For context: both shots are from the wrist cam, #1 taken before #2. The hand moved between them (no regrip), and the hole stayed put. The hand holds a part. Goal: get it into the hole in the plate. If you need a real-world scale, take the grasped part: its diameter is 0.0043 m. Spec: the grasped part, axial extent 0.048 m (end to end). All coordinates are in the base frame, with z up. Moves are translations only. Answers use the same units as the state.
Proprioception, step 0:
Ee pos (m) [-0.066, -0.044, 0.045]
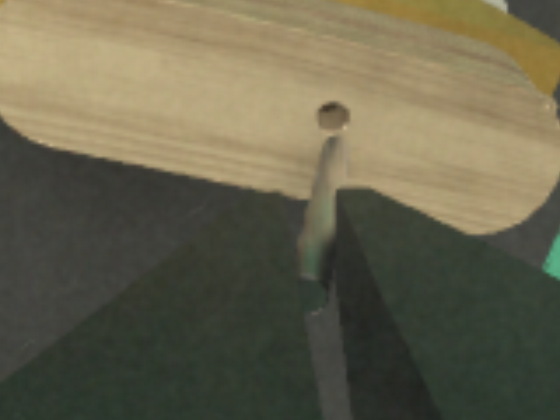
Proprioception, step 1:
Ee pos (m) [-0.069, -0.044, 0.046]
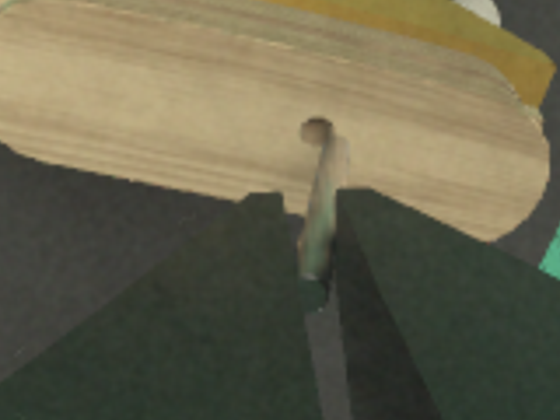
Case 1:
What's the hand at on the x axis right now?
-0.069 m
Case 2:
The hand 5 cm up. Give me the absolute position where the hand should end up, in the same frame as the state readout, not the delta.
[-0.069, -0.044, 0.096]
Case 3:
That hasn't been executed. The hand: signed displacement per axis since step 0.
[-0.003, 0.000, 0.001]
